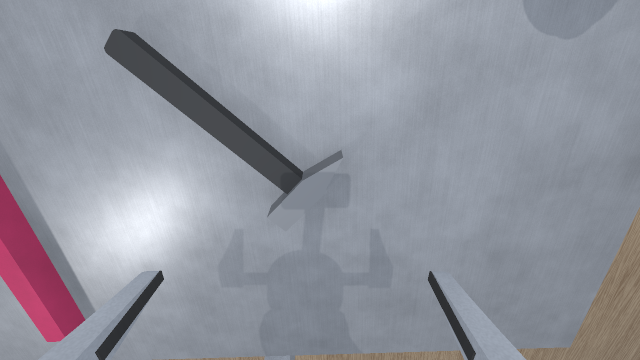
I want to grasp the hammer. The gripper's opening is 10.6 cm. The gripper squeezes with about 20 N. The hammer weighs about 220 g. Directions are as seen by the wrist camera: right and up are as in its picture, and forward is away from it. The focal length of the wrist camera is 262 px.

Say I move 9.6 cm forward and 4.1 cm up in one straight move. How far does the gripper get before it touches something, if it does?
All the way

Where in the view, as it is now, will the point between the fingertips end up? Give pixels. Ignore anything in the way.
(307, 175)

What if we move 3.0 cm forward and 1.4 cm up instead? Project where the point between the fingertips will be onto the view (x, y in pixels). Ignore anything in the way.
(301, 227)

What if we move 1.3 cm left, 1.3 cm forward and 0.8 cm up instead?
(269, 246)
